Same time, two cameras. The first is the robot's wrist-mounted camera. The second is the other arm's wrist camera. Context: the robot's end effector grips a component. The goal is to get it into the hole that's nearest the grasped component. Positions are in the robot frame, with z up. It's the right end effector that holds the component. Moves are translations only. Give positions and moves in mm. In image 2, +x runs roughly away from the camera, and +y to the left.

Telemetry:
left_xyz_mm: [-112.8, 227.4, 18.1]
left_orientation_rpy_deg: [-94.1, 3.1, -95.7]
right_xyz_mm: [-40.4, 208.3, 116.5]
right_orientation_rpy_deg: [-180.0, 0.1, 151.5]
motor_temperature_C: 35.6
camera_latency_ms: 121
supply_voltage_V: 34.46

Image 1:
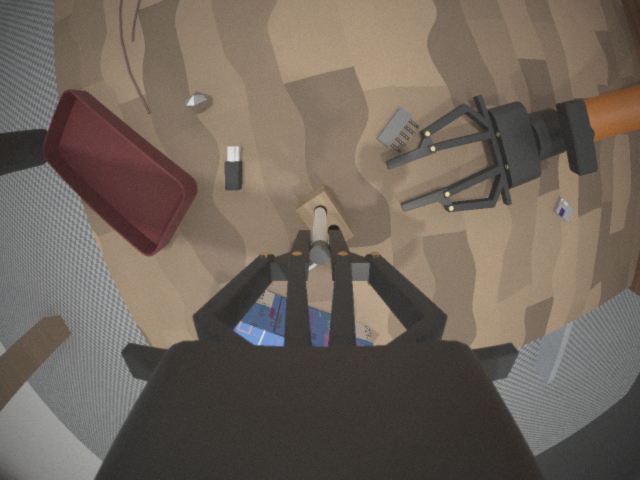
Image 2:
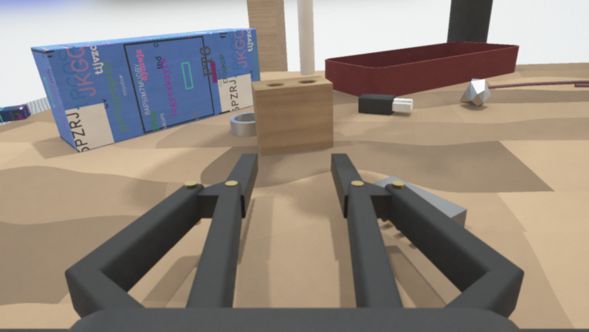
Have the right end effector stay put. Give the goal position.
[-40.4, 208.3, 116.5]
